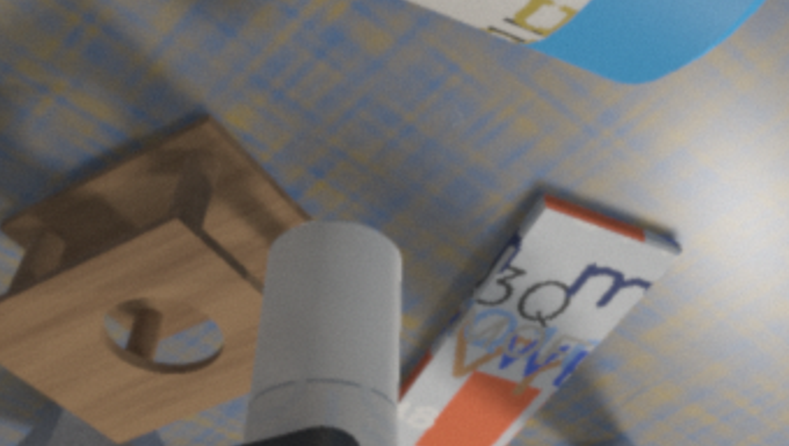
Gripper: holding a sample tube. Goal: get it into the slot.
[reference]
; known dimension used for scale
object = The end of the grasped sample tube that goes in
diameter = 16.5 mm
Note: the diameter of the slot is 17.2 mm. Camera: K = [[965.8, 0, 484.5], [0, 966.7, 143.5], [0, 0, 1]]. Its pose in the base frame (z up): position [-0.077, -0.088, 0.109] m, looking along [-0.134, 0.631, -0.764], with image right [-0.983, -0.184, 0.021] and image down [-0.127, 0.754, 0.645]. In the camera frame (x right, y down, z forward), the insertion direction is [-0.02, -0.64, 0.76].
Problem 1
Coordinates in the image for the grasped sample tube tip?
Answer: [335, 255]

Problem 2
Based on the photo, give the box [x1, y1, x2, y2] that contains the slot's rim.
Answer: [100, 297, 223, 374]

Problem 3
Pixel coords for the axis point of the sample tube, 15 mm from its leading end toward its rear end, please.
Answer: [327, 361]

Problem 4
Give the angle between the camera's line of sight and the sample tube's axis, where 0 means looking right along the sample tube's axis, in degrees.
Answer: 55 degrees

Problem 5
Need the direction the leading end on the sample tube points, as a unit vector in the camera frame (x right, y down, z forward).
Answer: [-0.04, -0.74, 0.67]

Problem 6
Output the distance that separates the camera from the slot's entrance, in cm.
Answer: 14.7 cm

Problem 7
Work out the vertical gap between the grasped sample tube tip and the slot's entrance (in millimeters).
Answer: 3.8 mm

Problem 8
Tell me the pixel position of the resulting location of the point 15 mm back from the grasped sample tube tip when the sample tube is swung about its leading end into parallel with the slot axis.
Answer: [323, 351]

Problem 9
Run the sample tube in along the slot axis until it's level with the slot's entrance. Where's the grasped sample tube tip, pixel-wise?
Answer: [338, 233]

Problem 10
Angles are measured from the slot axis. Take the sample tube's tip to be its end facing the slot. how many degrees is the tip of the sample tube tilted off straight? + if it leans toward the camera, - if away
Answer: +7°

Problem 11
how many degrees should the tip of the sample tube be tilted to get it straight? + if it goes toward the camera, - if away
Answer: -7°

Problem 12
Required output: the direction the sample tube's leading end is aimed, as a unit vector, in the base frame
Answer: [0.04, -0.13, -0.99]

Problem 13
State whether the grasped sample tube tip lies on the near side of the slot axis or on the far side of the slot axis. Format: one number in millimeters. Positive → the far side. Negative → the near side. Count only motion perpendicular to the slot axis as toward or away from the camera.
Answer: -27.4

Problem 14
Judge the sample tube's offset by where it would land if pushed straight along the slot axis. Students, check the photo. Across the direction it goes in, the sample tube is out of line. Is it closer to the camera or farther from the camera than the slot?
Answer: Closer

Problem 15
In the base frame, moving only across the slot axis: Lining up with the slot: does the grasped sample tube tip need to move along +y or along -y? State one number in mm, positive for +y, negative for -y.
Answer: 25.0

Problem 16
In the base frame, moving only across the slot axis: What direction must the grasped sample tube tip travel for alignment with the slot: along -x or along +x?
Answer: +x

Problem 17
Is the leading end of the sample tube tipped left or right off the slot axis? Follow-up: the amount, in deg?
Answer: Left, 3 degrees

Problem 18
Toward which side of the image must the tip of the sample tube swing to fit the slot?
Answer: Right
